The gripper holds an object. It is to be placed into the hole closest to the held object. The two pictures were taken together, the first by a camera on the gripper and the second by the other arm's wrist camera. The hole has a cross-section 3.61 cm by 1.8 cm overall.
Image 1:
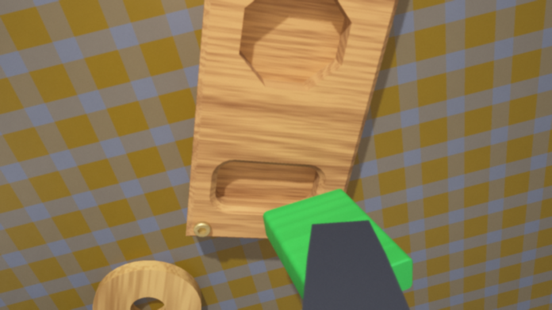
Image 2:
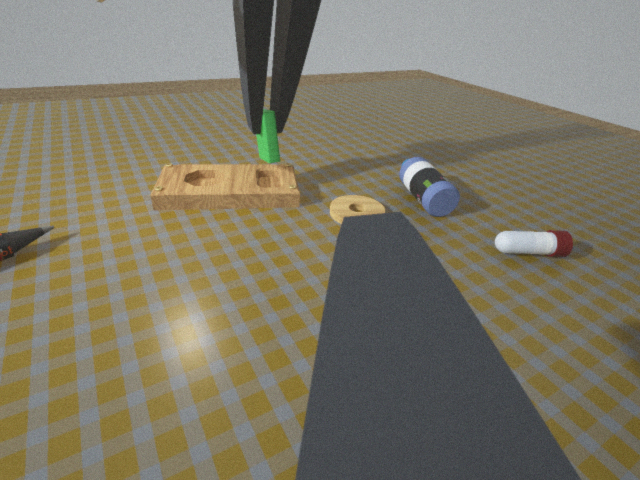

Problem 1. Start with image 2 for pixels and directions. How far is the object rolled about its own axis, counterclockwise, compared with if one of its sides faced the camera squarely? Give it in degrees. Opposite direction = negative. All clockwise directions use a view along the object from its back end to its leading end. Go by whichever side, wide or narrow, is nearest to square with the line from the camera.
16
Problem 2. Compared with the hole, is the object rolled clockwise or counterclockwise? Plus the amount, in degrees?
counterclockwise, 16 degrees
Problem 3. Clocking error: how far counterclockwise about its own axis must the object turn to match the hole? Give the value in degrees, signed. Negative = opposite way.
-16
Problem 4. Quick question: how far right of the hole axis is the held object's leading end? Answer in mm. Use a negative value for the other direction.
0.6
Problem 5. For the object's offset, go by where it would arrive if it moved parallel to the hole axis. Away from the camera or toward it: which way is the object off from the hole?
away
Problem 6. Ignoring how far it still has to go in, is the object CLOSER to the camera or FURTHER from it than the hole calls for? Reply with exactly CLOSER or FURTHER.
FURTHER
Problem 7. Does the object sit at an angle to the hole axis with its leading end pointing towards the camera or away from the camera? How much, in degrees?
towards, 10 degrees
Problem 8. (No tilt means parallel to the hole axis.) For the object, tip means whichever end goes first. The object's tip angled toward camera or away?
toward
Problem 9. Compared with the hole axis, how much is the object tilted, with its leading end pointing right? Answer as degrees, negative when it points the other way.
6
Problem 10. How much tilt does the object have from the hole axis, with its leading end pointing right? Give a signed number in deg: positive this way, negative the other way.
6
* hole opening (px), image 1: x=268, y=189
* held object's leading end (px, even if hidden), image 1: x=304, y=212
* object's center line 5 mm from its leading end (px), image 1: x=310, y=220
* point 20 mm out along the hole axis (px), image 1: x=276, y=225
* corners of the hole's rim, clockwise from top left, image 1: x=219, y=163, x=323, y=170, x=313, y=213, x=214, y=208
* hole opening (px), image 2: x=269, y=177
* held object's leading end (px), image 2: x=269, y=159
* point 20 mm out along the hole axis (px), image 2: x=269, y=154
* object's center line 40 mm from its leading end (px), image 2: x=263, y=110
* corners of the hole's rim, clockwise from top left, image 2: x=258, y=168, x=278, y=168, x=281, y=186, x=259, y=186
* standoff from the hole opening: 11.0 mm
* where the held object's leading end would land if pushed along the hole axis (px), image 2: x=269, y=171
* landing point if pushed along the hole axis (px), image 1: x=298, y=193
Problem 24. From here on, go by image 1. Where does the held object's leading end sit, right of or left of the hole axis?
right
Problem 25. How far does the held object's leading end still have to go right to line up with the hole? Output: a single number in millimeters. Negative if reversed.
-9.8
